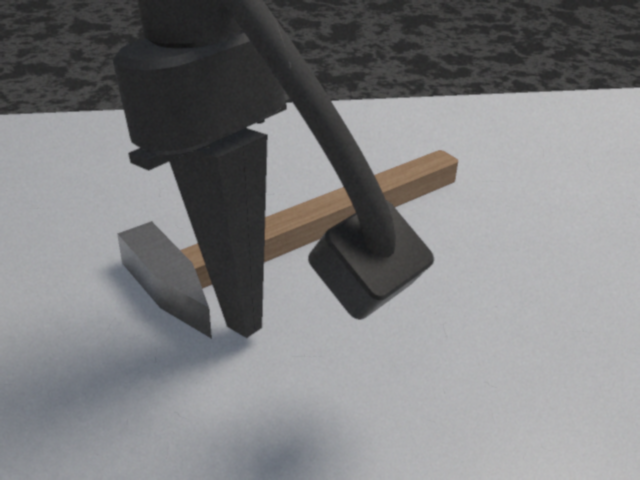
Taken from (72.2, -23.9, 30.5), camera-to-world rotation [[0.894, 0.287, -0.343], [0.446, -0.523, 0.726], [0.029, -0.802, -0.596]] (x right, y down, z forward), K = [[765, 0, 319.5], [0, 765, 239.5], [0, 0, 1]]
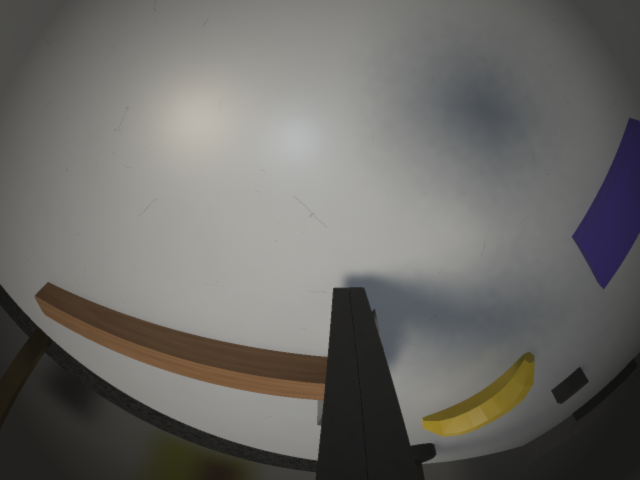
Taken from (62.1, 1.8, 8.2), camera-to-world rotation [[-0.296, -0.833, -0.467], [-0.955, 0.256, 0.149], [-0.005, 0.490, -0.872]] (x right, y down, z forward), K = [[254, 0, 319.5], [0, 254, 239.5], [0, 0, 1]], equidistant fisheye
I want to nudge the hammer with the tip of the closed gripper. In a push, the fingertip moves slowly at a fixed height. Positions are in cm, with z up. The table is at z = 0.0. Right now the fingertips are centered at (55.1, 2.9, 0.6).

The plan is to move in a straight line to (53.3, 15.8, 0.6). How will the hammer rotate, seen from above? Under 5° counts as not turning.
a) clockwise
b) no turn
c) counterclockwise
c
